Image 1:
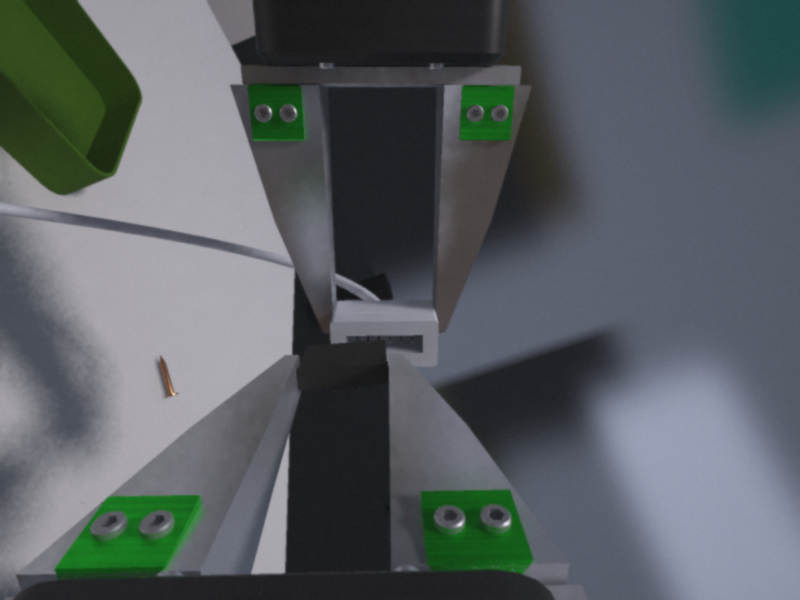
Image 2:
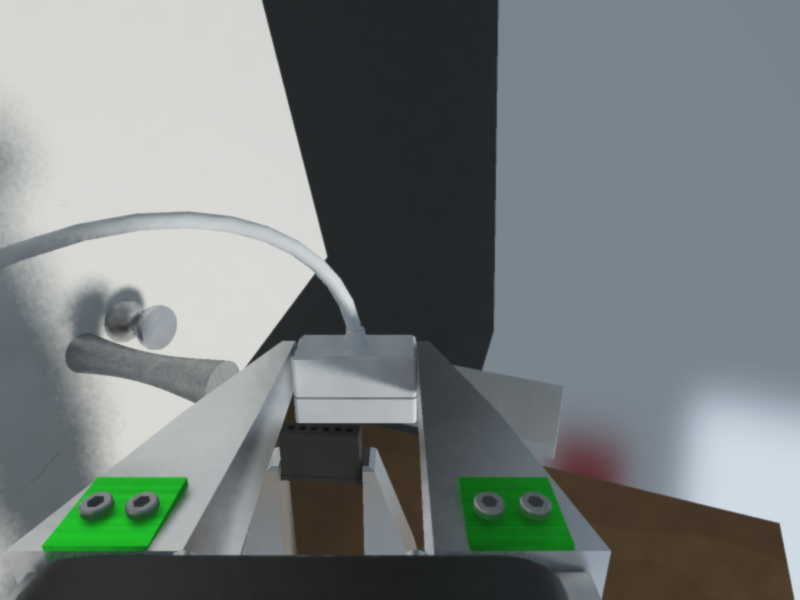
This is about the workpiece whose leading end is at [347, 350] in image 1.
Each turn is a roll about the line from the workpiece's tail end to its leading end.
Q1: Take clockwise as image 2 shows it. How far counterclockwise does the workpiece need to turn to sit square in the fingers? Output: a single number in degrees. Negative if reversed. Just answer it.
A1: 4
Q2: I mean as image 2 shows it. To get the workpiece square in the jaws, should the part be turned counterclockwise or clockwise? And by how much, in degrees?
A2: counterclockwise, 4 degrees
